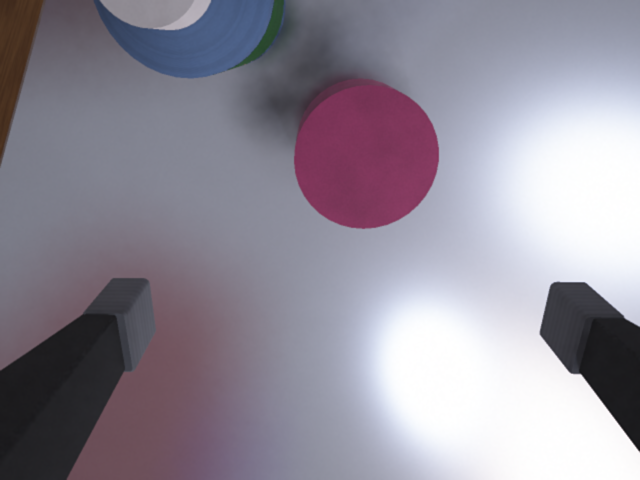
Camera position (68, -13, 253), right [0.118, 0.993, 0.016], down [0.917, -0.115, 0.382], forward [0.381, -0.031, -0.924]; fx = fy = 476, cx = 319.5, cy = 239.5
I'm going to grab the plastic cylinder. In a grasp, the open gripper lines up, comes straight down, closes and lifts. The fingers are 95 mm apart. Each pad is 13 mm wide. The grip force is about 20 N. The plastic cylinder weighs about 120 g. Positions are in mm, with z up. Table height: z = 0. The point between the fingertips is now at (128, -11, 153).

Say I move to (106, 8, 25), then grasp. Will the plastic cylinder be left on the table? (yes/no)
no

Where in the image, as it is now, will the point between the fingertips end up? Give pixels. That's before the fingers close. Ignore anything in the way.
(366, 122)
